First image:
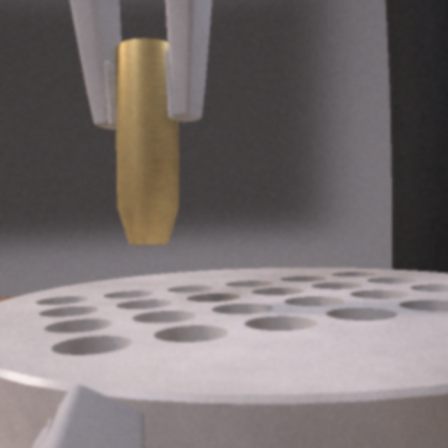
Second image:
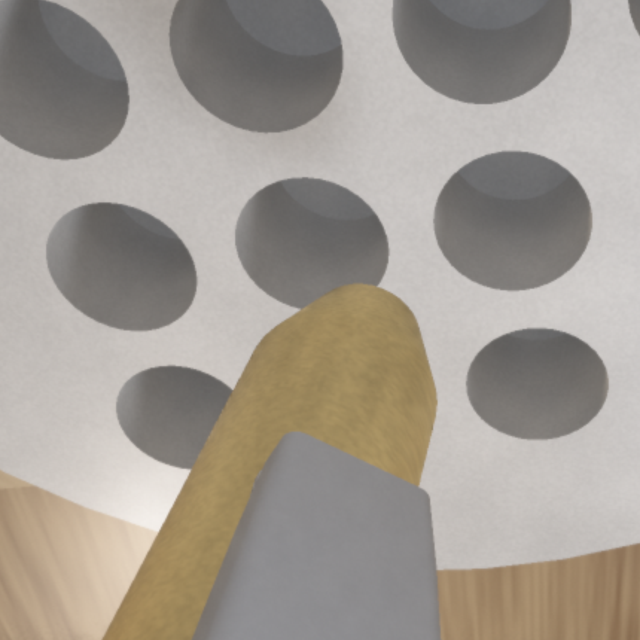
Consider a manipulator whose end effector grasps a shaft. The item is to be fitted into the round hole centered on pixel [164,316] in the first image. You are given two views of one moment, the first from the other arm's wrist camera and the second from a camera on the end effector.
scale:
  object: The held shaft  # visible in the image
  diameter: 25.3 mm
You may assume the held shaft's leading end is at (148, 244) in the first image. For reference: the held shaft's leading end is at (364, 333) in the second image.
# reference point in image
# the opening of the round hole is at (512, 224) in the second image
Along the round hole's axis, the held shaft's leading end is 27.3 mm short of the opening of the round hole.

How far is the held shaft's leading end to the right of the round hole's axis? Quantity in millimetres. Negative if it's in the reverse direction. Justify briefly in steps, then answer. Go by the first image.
Leading end at (148, 244), round hole at (164, 316)
Gap along the axis ≈ 27.3 mm
Pushed straight in, it lands at (152, 308)
Its miss has a component of 11.7 px left
Scale that way ≈ 2.43 px/mm
Offset = 11.7 / 2.43 = 4.8 mm
Answer: -4.8
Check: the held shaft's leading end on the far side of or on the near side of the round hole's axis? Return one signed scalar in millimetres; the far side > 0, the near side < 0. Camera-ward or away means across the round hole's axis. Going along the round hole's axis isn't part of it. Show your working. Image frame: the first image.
The first image: leading end at (148, 244), round hole at (164, 316)
The second image: leading end at (364, 333), round hole at (512, 224)
Let g be the gap along the axis, d the offset away from the first image's camera, and s the offset to the right in the first image
s ≈ -4.8 mm
In the first image it looks 30.6 mm out along the axis: 0.98 g + 0.19 d = 30.6
In the second image it looks -20.6 mm across the axis (right is positive): -1.0 d + 0.1 s = -20.6
Solving: g = 27.3 mm, d = 20.1 mm
Answer: 20.1
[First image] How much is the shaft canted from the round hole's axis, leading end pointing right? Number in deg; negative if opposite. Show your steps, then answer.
Leading end at (148, 244)
50 mm back along its center line: (147, 121)
If it were straight, that would be at (141, 119)
The difference has a component of 5.7 px right
At about 2.47 px/mm, that's 5.7 / 2.47 = 2.3 mm
Its tail end leans asin(2.3 / 50) = 3° that way, so its leading end points left
Answer: -3
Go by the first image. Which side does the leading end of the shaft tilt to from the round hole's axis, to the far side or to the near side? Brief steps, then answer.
If it were straight, the shaft would be seen about 87° from end-on
It's seen about 91° from end-on
Its tail end leans 91 - 87 = 4° to the far side, so its leading end points to the near side
Answer: Near side
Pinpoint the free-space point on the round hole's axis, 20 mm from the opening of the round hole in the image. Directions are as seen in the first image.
(161, 265)
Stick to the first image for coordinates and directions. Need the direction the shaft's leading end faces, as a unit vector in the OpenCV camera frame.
[0.00, 0.99, 0.11]
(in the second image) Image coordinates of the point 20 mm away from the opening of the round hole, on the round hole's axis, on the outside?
(510, 291)
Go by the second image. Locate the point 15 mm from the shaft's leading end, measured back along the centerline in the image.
(342, 393)
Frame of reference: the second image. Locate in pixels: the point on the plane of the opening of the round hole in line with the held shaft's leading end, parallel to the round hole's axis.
(385, 236)
